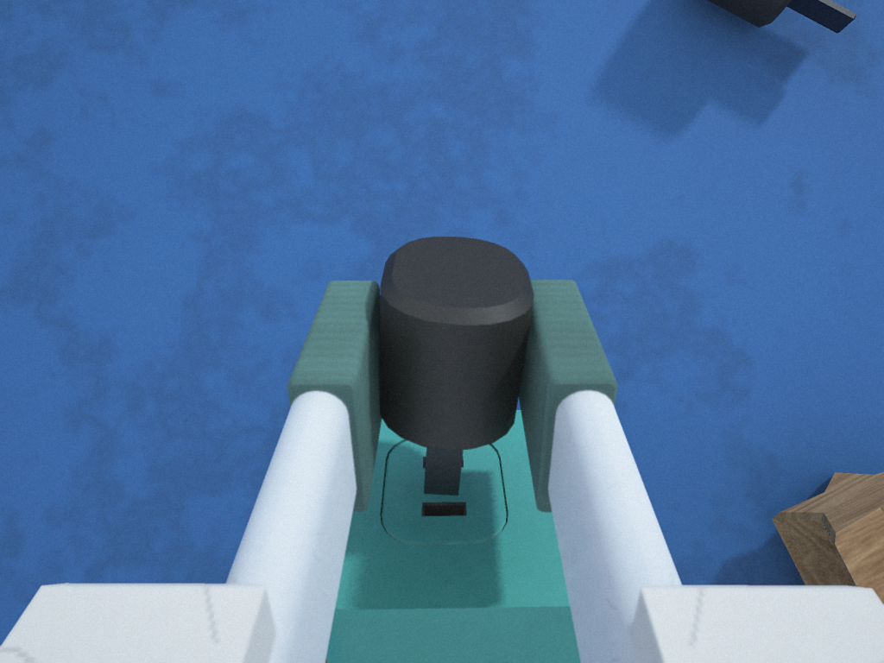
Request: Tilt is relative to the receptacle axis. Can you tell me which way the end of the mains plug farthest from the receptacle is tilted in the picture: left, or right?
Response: Right

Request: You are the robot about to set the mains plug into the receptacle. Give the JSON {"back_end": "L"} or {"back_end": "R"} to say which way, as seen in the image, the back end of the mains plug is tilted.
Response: {"back_end": "R"}

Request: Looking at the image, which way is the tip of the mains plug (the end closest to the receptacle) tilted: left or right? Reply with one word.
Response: left
